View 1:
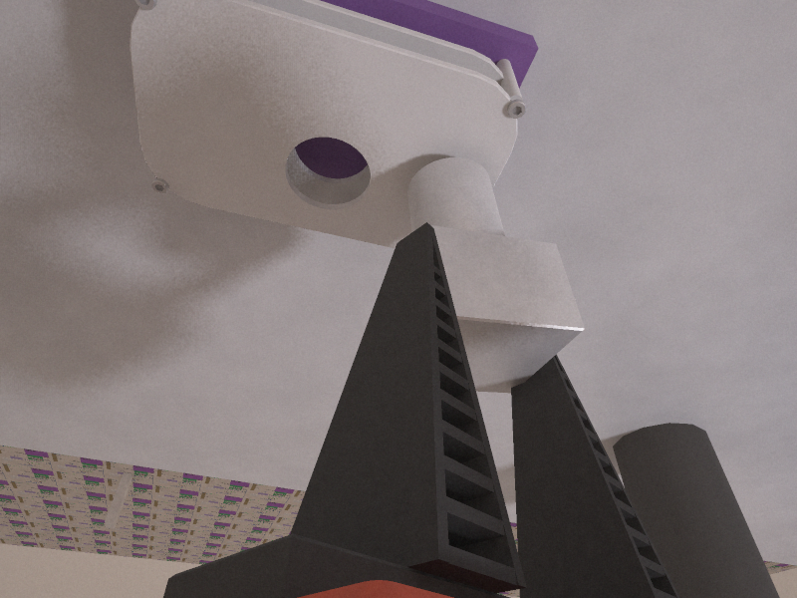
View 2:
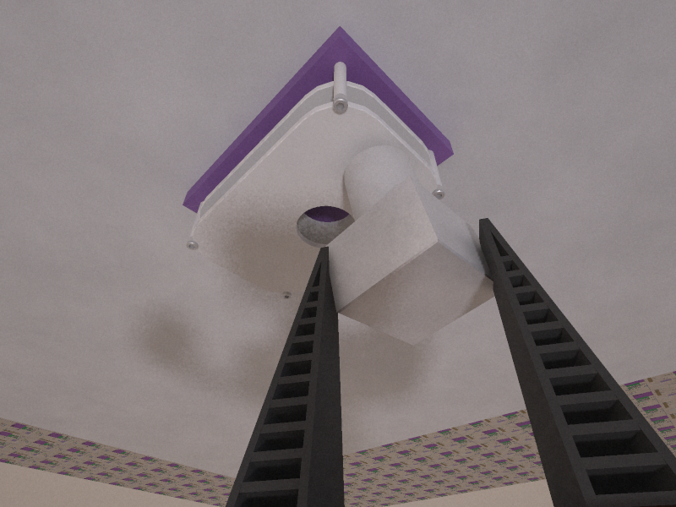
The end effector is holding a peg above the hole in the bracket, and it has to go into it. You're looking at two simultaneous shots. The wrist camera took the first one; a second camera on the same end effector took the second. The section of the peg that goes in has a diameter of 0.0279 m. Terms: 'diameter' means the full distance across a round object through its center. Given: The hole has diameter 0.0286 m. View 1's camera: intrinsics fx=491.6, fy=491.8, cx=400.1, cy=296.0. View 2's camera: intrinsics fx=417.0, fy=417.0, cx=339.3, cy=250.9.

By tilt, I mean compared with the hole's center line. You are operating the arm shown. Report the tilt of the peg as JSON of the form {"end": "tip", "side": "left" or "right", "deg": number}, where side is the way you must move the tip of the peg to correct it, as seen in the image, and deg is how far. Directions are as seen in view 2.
{"end": "tip", "side": "right", "deg": 9}
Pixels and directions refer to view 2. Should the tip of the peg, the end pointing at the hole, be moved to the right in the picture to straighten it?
Yes
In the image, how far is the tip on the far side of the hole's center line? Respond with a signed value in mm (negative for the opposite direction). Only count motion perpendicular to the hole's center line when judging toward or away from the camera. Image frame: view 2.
-33
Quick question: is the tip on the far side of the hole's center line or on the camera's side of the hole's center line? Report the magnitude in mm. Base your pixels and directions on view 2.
camera's side, 33 mm
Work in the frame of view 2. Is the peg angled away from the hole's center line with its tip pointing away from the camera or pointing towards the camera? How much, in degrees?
0 deg
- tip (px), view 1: (448, 190)
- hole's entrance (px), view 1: (328, 175)
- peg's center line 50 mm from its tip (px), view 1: (473, 316)
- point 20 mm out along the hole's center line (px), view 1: (321, 213)
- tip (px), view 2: (377, 175)
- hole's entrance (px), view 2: (326, 228)
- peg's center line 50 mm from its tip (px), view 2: (411, 267)
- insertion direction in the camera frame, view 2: [0.00, -0.74, 0.67]
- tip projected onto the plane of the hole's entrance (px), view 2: (377, 169)
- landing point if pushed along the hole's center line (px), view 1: (448, 183)
